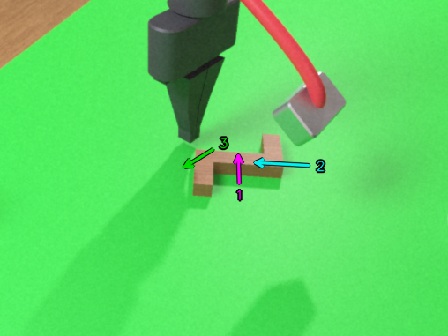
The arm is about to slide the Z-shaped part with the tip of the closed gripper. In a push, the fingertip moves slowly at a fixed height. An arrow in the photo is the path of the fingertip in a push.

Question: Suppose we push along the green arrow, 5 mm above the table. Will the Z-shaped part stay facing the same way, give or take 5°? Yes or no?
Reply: No
